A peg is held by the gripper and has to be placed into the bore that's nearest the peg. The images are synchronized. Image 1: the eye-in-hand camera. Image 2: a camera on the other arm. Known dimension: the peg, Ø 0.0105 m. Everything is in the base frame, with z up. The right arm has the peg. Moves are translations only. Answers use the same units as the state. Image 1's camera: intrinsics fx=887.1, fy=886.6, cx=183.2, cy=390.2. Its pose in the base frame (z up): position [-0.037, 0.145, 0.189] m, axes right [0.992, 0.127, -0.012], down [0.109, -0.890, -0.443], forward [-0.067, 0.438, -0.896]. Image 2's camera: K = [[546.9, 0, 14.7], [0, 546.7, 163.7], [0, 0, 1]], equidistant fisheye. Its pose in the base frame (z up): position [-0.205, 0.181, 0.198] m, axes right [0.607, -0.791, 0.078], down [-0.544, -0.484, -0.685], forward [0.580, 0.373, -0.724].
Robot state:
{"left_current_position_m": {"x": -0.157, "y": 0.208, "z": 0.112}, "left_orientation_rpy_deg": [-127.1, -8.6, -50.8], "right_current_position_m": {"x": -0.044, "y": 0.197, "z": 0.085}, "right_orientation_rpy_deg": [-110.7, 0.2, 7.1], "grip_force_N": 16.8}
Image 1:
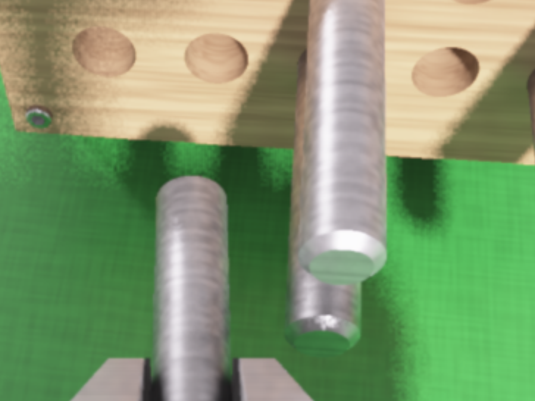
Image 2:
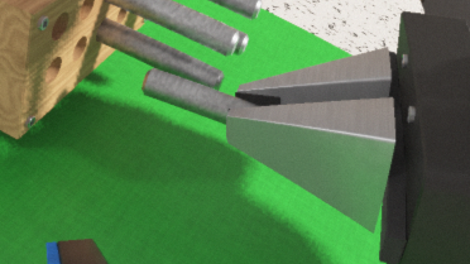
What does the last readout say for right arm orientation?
[-110.7, 0.2, 7.1]

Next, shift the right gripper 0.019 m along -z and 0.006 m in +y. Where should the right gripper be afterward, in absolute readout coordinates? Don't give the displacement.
{"x": -0.044, "y": 0.203, "z": 0.066}
